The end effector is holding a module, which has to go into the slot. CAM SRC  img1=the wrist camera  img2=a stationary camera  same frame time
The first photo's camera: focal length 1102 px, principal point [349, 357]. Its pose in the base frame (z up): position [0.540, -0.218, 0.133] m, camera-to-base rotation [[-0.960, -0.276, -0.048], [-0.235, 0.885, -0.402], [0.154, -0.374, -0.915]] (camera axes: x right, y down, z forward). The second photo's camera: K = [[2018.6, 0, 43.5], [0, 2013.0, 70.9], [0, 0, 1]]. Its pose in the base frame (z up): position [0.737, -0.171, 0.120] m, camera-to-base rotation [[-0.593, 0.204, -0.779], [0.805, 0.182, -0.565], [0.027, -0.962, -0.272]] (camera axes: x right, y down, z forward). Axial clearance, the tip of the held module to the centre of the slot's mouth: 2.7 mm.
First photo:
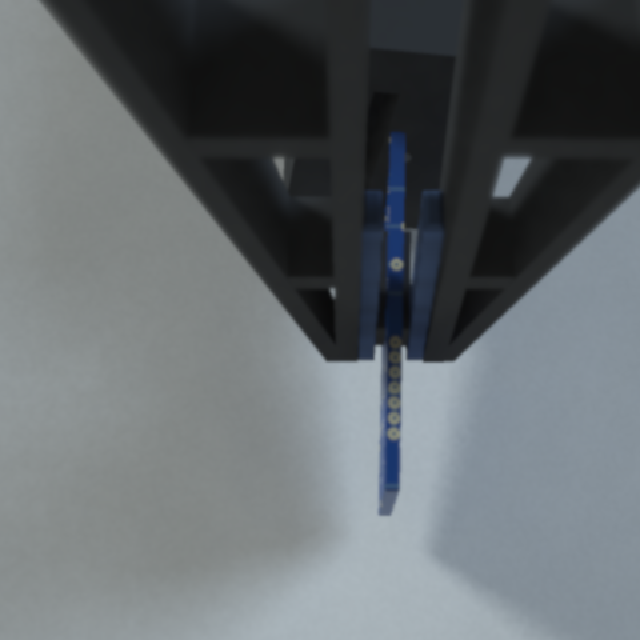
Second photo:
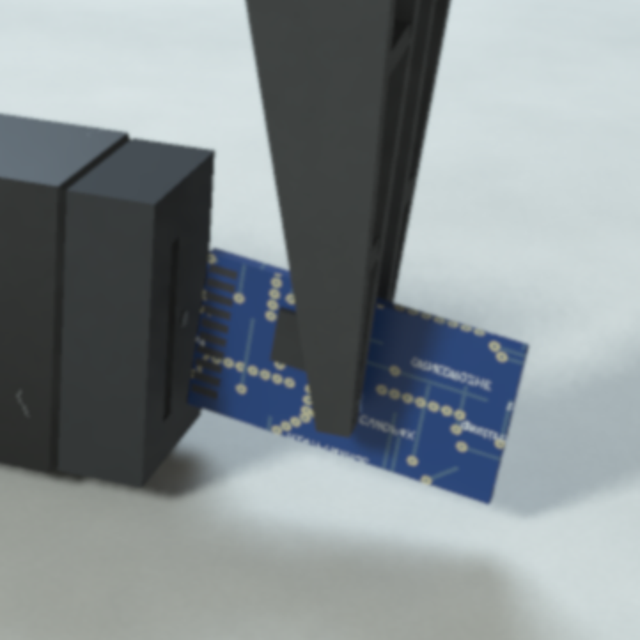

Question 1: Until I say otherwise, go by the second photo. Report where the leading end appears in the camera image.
[199, 326]
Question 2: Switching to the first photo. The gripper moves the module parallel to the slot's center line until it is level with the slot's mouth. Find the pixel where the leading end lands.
[393, 155]
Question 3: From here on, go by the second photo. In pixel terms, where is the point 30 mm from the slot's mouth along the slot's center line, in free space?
[409, 374]
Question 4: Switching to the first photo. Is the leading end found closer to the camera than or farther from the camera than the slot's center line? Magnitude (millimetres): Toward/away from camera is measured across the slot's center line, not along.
farther, 1 mm
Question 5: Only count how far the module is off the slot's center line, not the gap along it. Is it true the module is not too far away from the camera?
No
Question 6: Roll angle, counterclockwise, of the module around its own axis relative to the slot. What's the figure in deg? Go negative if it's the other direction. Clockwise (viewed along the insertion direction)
9
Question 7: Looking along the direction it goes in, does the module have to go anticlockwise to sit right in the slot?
No
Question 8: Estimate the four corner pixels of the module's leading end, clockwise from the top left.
[390, 131], [405, 131], [396, 210], [384, 210]
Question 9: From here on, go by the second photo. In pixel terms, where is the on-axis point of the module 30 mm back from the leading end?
[431, 401]
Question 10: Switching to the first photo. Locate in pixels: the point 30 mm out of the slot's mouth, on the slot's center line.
[370, 385]
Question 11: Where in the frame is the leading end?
[393, 174]
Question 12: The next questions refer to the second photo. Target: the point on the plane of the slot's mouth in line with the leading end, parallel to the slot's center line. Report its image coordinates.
[179, 322]
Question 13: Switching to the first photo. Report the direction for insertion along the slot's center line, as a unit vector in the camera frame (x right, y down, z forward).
[0.00, -0.93, 0.38]
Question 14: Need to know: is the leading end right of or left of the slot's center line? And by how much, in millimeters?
right, 3 mm
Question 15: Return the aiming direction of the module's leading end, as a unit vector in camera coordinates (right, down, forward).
[0.03, -0.97, 0.25]
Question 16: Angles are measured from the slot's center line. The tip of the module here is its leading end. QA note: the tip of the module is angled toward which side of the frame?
Right
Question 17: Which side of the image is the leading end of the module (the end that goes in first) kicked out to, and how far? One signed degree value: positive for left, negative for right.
-2°
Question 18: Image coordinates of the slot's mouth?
[368, 152]
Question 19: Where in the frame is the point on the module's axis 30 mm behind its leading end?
[389, 420]
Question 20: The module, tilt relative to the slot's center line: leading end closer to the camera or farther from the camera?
closer
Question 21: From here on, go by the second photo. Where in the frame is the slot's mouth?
[171, 330]
